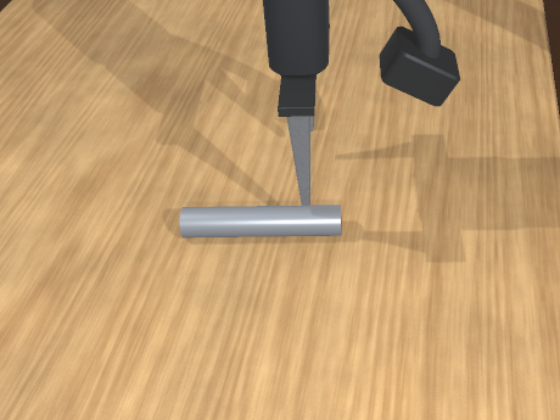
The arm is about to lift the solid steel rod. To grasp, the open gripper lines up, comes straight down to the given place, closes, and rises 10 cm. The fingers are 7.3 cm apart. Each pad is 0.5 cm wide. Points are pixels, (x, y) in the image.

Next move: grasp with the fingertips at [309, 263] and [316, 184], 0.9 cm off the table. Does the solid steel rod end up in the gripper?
Yes.
